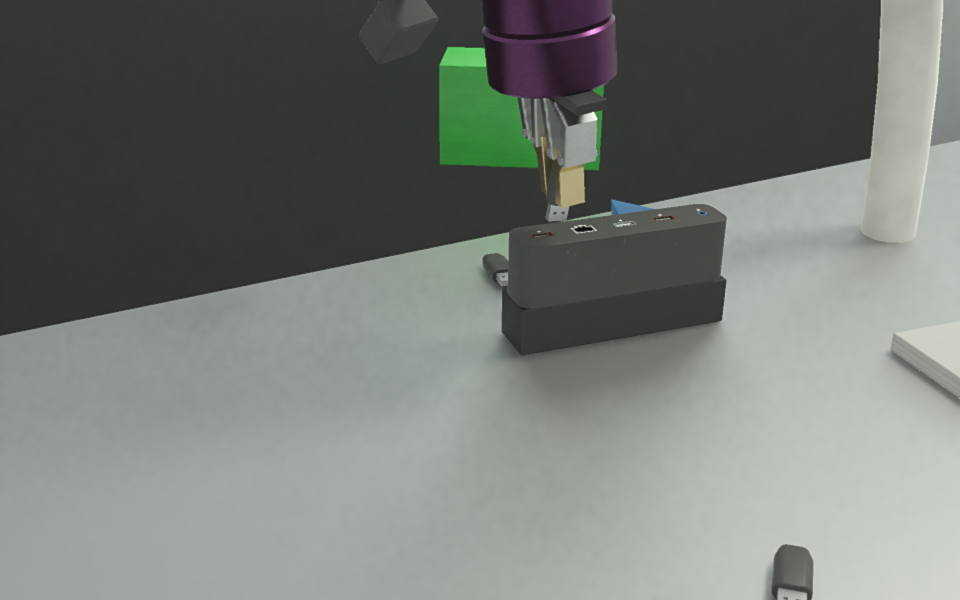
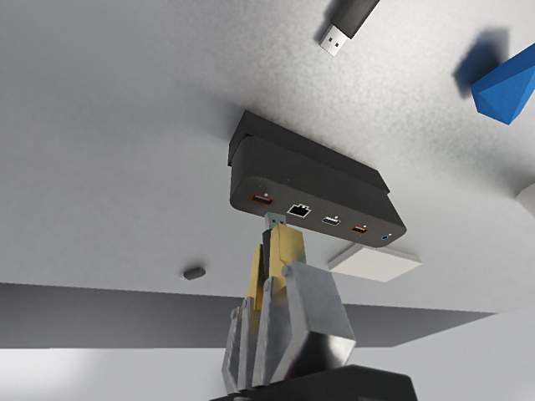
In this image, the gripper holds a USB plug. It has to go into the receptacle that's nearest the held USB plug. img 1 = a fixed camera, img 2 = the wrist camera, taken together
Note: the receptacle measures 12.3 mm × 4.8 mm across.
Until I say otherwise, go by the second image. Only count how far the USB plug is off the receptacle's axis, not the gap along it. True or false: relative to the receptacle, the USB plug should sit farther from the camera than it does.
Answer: False
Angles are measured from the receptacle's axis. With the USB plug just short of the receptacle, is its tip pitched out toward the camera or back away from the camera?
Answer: Out toward the camera
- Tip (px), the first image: [555, 219]
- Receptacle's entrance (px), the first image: [542, 235]
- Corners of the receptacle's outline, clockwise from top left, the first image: [531, 235], [550, 232], [553, 235], [534, 237]
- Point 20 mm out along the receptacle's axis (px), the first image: [543, 203]
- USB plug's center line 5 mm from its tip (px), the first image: [557, 212]
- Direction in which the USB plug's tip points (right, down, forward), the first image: [-0.14, 0.83, 0.54]
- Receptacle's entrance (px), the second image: [262, 200]
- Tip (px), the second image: [275, 215]
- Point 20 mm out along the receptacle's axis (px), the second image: [263, 226]
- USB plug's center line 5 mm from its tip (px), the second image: [275, 222]
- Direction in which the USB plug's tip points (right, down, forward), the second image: [-0.06, -0.84, 0.53]
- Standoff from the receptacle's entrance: 9.1 mm
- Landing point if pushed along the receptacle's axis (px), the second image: [273, 203]
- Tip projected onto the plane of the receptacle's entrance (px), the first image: [555, 233]
